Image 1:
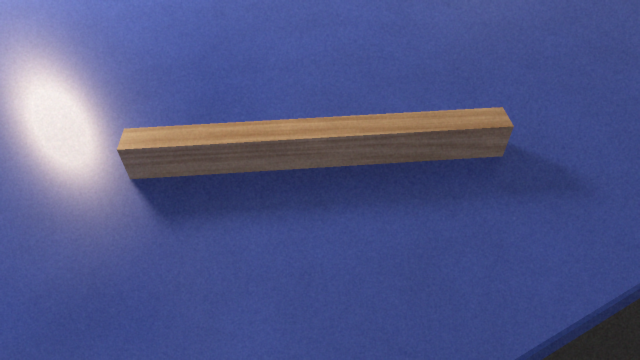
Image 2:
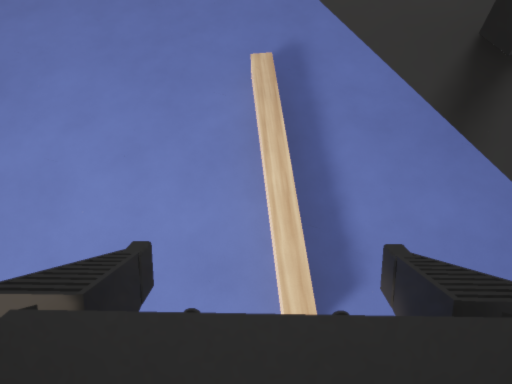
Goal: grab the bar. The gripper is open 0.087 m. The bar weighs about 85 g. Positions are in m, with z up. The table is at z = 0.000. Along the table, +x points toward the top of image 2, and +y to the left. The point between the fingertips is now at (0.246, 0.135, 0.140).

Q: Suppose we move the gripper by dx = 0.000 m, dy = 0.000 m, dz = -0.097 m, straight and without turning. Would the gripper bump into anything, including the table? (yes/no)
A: no

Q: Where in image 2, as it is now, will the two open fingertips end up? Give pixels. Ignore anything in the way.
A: (191, 327) and (340, 329)

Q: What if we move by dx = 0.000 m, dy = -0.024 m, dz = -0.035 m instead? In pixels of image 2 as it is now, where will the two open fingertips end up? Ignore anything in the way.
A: (222, 292) and (415, 295)

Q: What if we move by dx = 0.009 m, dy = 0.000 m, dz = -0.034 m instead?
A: (172, 272) and (360, 275)
